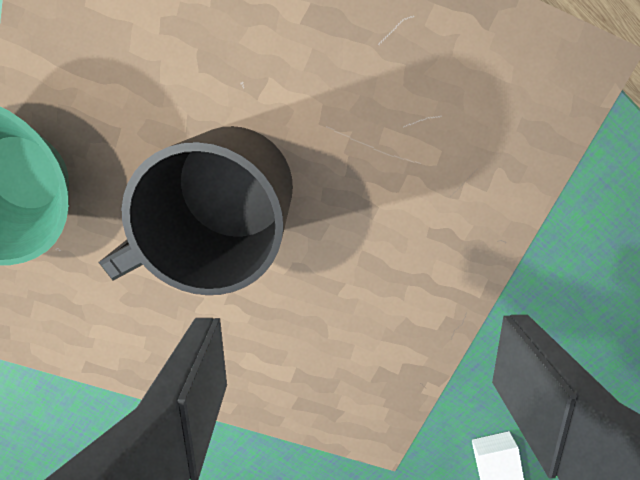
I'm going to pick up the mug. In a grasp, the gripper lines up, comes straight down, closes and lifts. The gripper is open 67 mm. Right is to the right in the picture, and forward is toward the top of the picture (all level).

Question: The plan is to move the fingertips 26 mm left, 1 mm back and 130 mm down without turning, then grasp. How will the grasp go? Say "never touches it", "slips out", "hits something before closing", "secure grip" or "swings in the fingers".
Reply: secure grip
